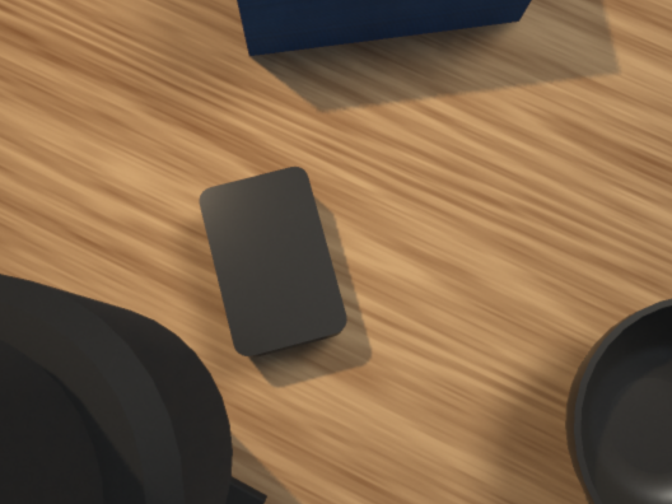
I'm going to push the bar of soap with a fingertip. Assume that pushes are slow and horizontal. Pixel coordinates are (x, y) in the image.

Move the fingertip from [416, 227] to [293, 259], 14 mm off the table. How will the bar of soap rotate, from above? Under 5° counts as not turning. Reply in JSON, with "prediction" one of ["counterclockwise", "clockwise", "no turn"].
{"prediction": "no turn"}
